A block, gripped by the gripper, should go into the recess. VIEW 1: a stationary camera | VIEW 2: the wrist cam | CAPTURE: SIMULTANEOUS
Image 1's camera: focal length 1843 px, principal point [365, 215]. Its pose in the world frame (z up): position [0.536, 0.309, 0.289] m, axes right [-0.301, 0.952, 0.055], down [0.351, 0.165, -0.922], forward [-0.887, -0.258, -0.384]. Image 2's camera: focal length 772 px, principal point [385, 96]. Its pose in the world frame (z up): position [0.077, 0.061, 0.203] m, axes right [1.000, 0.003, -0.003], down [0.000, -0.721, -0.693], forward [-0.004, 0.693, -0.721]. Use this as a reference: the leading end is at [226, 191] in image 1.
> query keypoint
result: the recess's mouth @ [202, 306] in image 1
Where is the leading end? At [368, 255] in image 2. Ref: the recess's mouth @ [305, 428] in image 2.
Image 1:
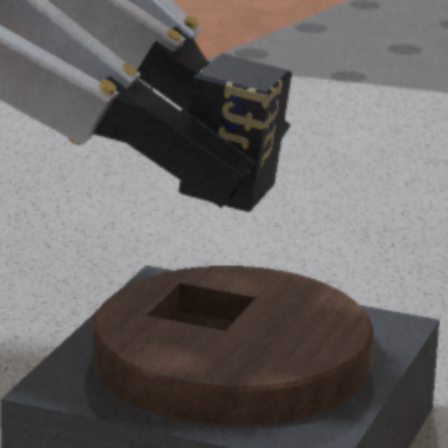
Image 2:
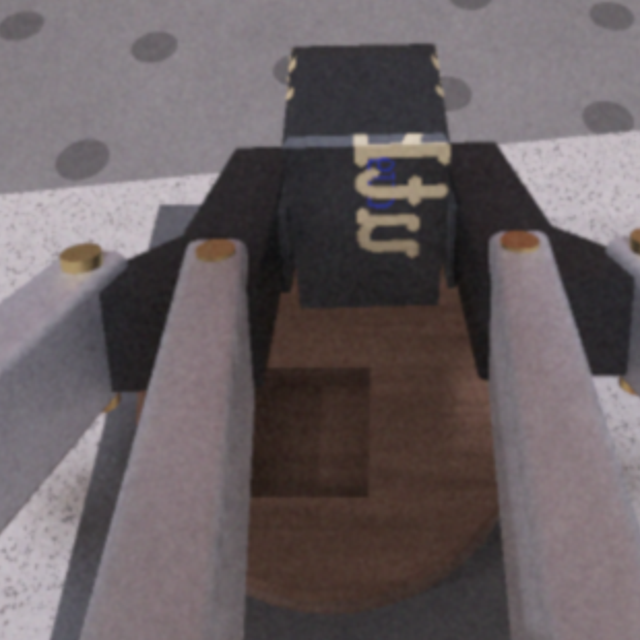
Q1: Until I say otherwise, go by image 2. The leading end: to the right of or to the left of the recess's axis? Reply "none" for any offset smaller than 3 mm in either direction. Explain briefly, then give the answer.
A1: Leading end at [368, 255], recess at [305, 428]
Gap along the axis ≈ 45.0 mm
Pushed straight in, it lands at [372, 370]
Its miss has a component of 72.5 px to the right
Scale that way ≈ 4.85 px/mm
Offset = 72.5 / 4.85 = 14.9 mm
Answer: right
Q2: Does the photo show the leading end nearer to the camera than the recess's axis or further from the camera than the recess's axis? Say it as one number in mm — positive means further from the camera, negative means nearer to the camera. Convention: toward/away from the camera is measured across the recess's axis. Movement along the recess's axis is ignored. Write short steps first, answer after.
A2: Image 2: leading end at [368, 255], recess at [305, 428]
Image 1: leading end at [226, 191], recess at [202, 306]
Let g be the gap along the axis, d the offset away from image 2's camera, and s the offset to the right in image 2
s ≈ 14.9 mm
In image 2 it looks 23.8 mm out along the axis: 0.36 g + 0.93 d - 0.11 s = 23.8
In image 1 it looks 33.3 mm out along the axis: 0.9 g - 0.1 d - 0.42 s = 33.3
Solving: g = 45.1 mm, d = 9.9 mm
Answer: +9.9
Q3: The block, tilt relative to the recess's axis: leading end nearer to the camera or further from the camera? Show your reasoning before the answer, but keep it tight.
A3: If it were straight, the block would be seen about 32° from end-on
It's seen about 39° from end-on
Its rear end leans 39 - 32 = 7° further from the camera, so its leading end points nearer to the camera
Answer: nearer
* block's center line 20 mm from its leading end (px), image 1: [236, 127]
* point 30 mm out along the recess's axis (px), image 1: [204, 216]
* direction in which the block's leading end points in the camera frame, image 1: [-0.16, 0.90, 0.41]
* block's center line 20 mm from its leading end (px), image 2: [366, 172]
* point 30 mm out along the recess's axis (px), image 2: [292, 362]
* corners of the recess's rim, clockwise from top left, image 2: [250, 367], [370, 367], [368, 497], [233, 497]
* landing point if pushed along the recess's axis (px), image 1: [222, 331]
